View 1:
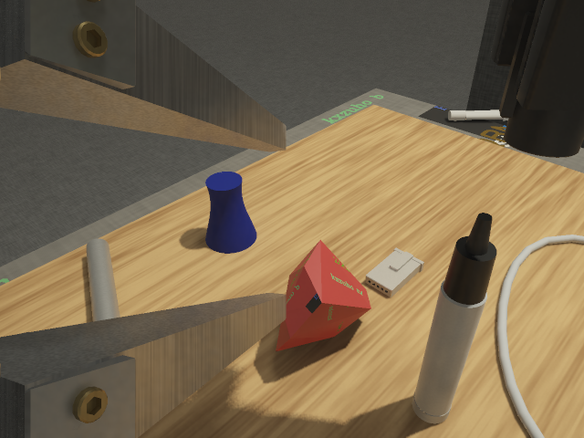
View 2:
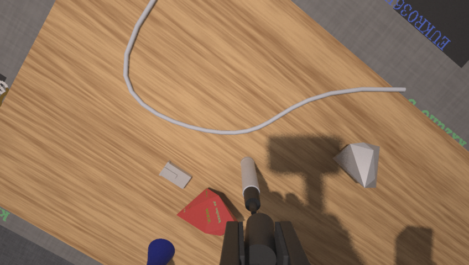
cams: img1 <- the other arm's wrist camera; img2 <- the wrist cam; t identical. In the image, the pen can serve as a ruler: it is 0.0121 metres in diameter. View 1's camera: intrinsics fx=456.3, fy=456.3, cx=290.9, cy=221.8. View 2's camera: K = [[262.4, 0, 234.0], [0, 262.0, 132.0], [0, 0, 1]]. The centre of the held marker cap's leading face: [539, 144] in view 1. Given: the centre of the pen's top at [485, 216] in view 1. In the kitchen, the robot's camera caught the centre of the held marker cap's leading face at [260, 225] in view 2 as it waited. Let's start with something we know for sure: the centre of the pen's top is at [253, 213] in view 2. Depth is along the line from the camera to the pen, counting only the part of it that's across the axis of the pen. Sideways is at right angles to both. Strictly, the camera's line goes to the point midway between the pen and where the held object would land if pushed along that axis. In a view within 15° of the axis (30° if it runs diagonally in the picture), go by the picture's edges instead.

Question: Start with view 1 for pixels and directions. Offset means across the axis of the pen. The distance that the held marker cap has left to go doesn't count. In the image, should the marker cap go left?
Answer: Yes
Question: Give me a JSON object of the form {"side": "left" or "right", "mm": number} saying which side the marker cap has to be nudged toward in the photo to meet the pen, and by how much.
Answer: {"side": "left", "mm": 7}
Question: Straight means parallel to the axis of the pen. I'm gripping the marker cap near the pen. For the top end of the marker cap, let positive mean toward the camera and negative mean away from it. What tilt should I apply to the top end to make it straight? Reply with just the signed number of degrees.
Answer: 6
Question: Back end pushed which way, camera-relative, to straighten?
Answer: Toward the camera.
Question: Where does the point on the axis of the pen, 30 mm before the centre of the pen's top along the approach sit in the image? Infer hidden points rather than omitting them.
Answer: [516, 108]
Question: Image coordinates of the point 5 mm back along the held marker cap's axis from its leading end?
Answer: [546, 123]
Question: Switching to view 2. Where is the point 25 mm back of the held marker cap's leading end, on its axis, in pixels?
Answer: [259, 254]
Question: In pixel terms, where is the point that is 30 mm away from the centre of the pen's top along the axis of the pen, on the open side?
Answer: [257, 243]
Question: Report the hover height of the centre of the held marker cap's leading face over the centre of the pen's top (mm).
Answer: 22 mm
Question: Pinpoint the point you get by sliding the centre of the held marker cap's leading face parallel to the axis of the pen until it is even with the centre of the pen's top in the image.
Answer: [256, 204]
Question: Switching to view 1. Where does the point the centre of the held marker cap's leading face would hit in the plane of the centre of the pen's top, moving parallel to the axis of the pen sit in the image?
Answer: [513, 222]
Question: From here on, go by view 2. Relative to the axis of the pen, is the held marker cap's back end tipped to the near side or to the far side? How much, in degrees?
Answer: near side, 3 deg
